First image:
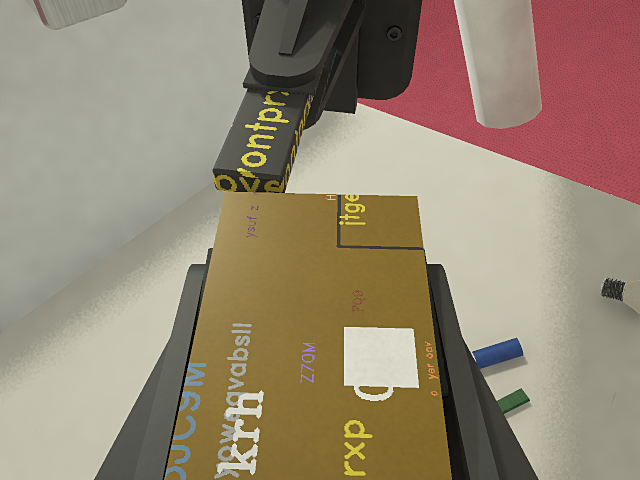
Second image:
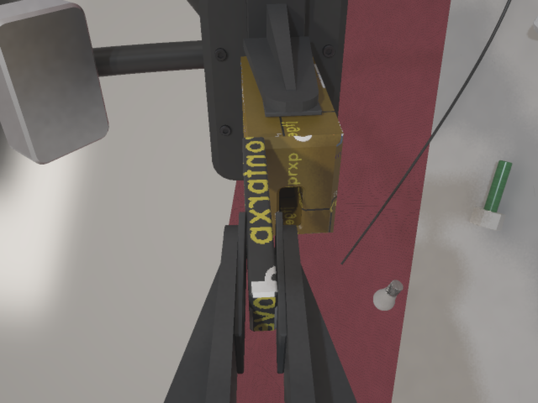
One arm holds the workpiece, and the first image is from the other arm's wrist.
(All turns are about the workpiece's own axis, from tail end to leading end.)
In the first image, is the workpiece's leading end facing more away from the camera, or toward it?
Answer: Toward
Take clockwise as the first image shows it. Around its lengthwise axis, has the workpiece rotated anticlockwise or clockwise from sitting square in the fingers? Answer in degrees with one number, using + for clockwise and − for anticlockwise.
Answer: +0.1
